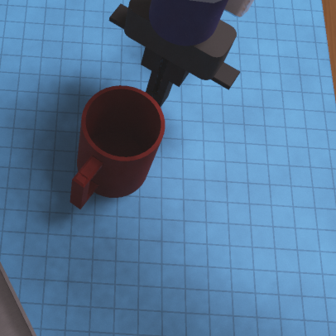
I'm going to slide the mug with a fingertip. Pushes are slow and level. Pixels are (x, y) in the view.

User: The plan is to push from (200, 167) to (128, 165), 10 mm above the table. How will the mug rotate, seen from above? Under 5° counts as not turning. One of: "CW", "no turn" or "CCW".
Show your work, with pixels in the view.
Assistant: In the view, it goes mostly left.
The center of mass is at (112, 152). Projected to the push's height, it's at (109, 164).
The push's line passes through the center of mass.
Pushing left, through the center of mass, slides it with almost no turn.
Answer: no turn
